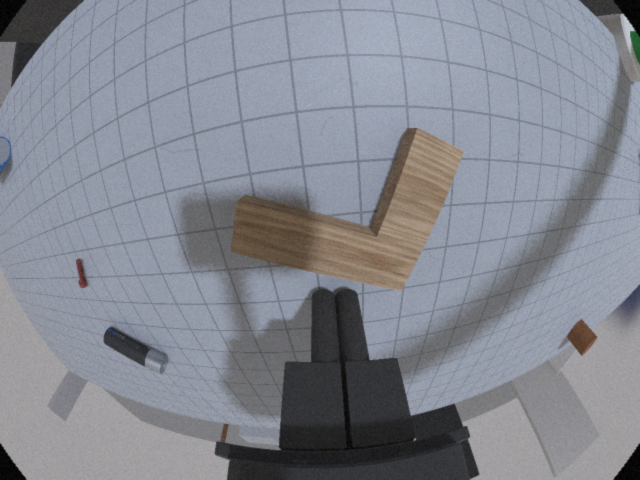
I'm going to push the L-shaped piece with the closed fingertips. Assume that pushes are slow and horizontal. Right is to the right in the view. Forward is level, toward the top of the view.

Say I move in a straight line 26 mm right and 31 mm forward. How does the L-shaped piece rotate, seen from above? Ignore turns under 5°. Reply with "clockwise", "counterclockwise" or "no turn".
counterclockwise
